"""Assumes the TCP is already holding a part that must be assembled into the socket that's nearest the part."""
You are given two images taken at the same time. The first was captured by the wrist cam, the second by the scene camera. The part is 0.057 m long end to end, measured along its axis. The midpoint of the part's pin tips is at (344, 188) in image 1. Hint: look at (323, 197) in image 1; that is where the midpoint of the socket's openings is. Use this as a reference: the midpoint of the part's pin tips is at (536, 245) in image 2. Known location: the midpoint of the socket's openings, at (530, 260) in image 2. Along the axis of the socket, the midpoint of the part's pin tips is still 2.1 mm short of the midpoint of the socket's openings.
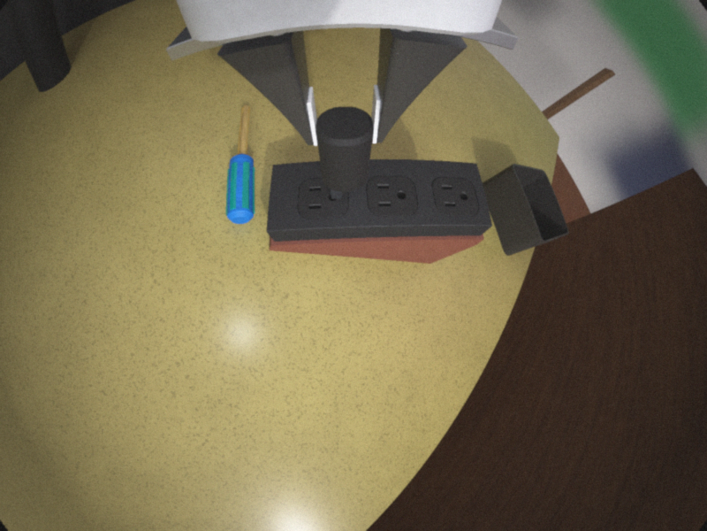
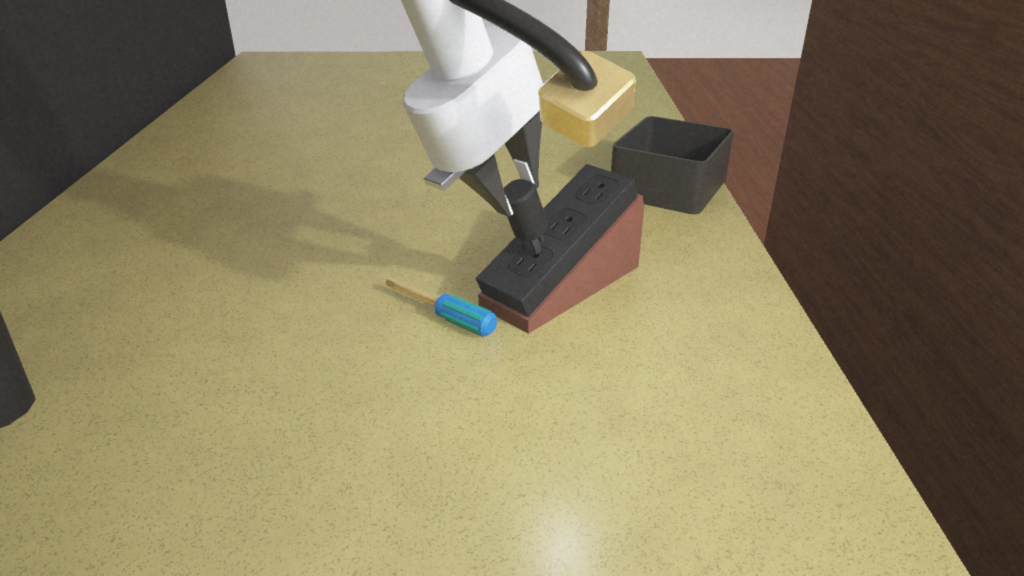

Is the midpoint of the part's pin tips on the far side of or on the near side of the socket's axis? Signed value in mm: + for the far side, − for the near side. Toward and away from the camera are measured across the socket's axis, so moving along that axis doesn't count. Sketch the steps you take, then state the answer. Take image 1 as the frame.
Image 1: tip at (344, 188), socket at (323, 197)
Image 2: tip at (536, 245), socket at (530, 260)
Let g be the gap along the axis, d the offset away from image 1's camera, and s the offset to the right in image 1
s ≈ 14.0 mm
In image 1 it looks 2.4 mm out along the axis: 0.49 g + 0.87 d - 0.07 s = 2.4
In image 2 it looks 9.3 mm out along the axis: 0.71 g + 0.54 d + 0.45 s = 9.3
Solving: g = 2.2 mm, d = 2.6 mm
So: 2.6
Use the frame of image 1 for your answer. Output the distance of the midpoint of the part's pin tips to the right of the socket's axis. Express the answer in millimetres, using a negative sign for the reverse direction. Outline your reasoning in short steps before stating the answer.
Tip at (344, 188), socket at (323, 197)
Gap along the axis ≈ 2.1 mm
Pushed straight in, it lands at (344, 190)
Its miss has a component of 22.5 px right
Scale that way ≈ 1.61 px/mm
Offset = 22.5 / 1.61 = 14.0 mm
So: 14.0
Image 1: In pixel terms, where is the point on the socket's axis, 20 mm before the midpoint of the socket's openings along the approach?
(319, 180)
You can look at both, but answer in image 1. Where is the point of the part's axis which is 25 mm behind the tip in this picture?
(344, 164)
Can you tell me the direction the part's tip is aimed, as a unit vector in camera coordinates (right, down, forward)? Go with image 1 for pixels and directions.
[-0.03, 0.28, 0.96]
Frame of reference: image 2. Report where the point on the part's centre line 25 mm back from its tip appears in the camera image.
(528, 221)
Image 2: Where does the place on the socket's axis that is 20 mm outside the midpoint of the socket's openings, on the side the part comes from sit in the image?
(523, 242)
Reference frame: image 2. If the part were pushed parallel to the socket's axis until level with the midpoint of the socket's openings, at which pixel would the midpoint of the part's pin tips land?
(537, 246)
